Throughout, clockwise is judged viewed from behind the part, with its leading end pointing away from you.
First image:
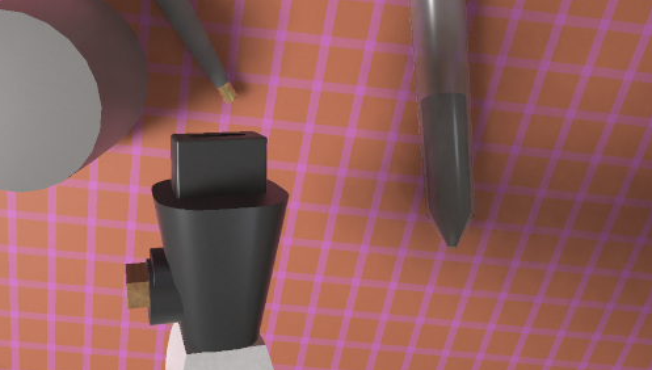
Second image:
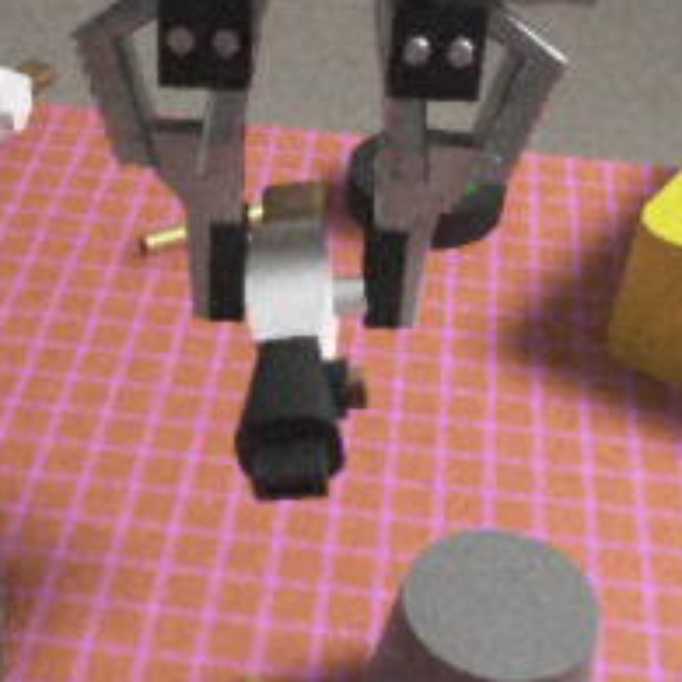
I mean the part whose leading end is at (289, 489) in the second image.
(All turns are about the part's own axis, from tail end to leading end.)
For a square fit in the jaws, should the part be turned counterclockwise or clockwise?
Counterclockwise
